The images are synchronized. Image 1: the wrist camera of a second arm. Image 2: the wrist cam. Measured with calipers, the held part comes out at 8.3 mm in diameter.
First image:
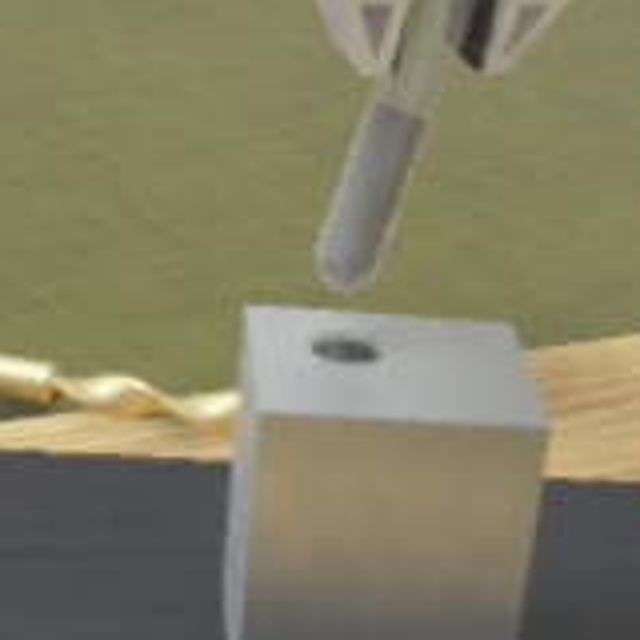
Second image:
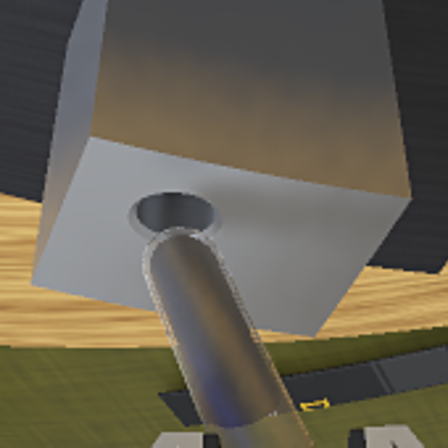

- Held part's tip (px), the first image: (336, 288)
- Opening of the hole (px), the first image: (346, 347)
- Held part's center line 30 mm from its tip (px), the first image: (416, 66)
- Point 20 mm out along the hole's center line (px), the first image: (362, 201)
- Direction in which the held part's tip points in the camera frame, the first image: [-0.37, 0.88, 0.29]
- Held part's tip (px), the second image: (171, 238)
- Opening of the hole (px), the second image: (175, 219)
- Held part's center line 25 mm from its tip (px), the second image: (247, 414)
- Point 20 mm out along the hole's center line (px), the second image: (169, 365)
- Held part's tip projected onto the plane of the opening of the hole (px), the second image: (173, 195)
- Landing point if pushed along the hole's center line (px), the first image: (332, 332)

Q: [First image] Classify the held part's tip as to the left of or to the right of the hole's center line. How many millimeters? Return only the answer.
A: Left, 2.0 mm

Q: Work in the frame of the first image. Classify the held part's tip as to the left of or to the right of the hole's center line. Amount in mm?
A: Left, 2.0 mm

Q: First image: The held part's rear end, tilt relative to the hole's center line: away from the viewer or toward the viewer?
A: Away

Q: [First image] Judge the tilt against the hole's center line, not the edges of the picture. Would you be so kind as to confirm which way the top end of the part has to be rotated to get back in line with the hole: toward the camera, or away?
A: Toward

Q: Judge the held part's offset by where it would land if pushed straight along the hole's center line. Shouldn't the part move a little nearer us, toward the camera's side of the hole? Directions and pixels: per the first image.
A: Yes

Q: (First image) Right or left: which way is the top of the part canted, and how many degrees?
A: Right, 14 degrees

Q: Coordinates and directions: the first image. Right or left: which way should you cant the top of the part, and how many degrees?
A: Left, 14 degrees

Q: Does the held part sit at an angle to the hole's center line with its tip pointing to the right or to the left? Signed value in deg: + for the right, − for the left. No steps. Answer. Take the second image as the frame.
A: -18

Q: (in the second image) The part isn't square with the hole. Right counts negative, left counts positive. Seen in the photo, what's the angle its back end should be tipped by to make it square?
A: 18°

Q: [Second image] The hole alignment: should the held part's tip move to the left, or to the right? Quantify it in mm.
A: Right, 0.3 mm
